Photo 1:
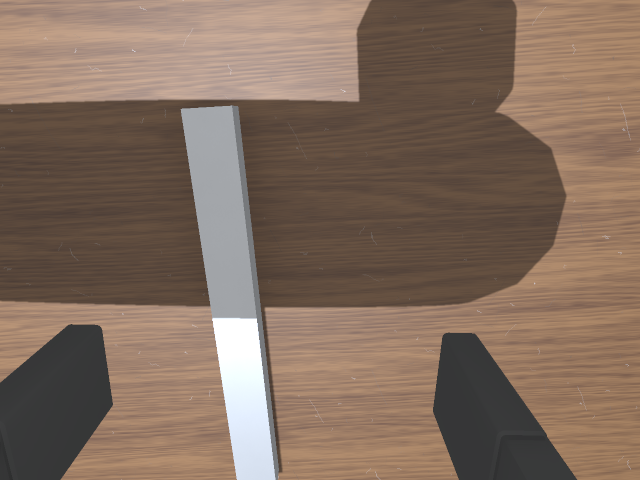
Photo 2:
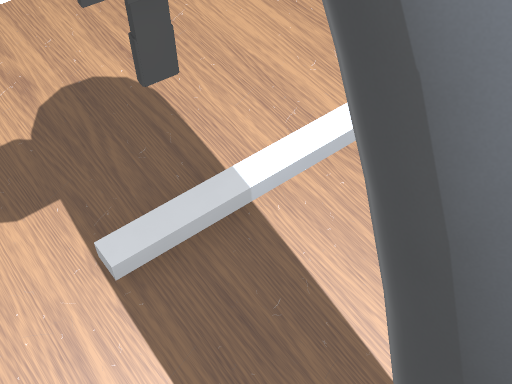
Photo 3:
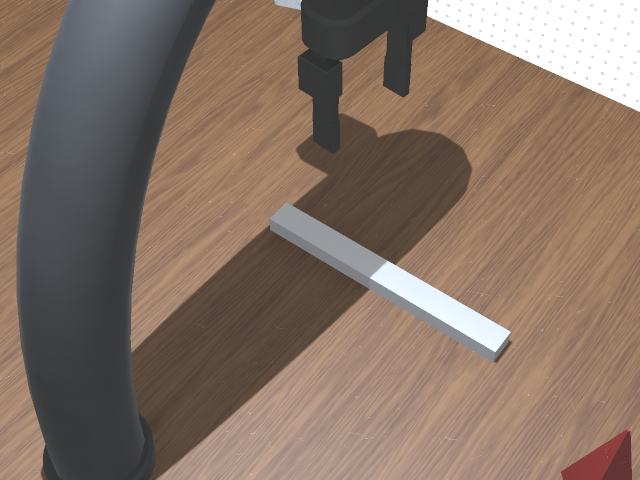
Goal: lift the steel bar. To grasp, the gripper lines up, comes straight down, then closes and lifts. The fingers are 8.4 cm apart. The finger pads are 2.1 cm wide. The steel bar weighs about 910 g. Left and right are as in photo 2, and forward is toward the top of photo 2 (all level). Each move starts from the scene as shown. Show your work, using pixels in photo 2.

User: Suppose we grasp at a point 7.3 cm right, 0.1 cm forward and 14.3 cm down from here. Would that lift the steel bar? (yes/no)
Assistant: Open fingertips: [221, 149] and [277, 217]
Their height above the table: 0.7 cm
Way in: clear.
The fingers overlap it by 1.0 cm from their tips.
Width at the pads: 2.8 cm
Once gripped, the pads press on it about 5° from head-on.
Weight: about 910 g
Center of mass: [248, 180], 0.1 cm horizontally from the middle of where it's gripped
The pads can hold that.
Answer: yes

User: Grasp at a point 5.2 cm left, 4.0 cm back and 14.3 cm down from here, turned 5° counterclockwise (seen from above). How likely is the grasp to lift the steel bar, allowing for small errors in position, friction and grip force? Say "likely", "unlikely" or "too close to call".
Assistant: Open fingertips: [57, 190] and [108, 261]
Their height above the table: 0.8 cm
Way in: a finger hits the steel bar at [121, 247].
Answer: unlikely

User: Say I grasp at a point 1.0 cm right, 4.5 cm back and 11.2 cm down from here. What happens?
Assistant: Open fingertips: [132, 165] and [184, 242]
Their height above the table: 3.9 cm
Way in: clear.
Between the pads: nothing. They close 2.2 cm short of it.
Answer: The fingers miss it, and close on air.
